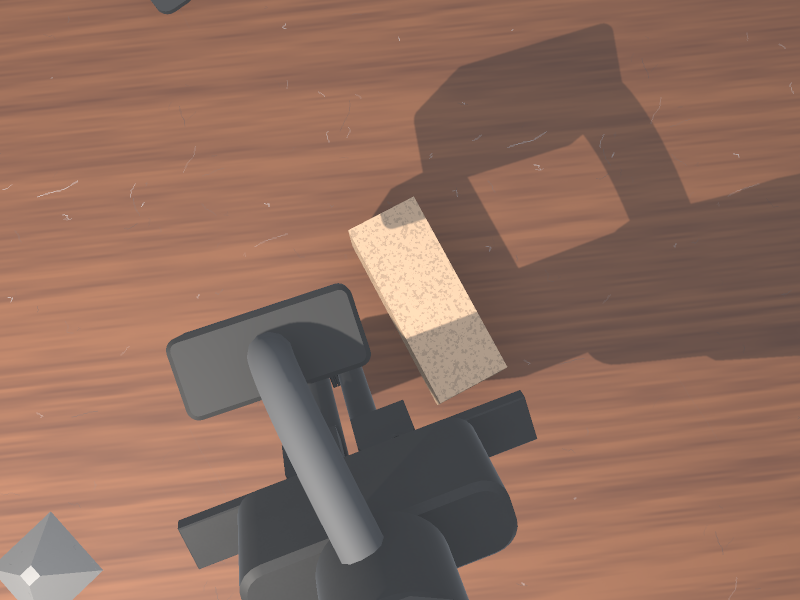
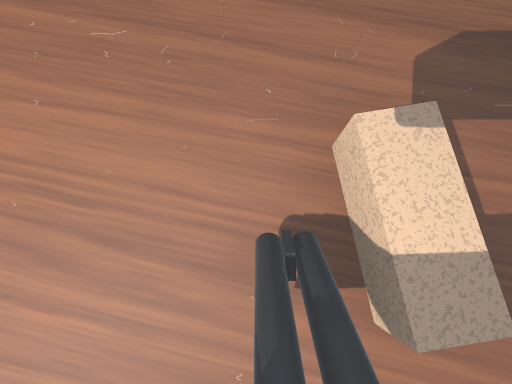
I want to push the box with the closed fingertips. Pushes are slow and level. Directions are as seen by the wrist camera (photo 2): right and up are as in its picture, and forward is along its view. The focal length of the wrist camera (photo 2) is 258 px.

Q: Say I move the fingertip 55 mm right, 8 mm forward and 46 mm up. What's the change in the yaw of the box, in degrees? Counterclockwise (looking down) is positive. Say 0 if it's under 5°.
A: -39

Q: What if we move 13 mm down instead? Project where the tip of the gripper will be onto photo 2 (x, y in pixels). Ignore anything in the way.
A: (285, 271)

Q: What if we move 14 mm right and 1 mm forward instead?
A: (318, 240)

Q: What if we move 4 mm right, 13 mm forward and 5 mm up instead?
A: (289, 226)
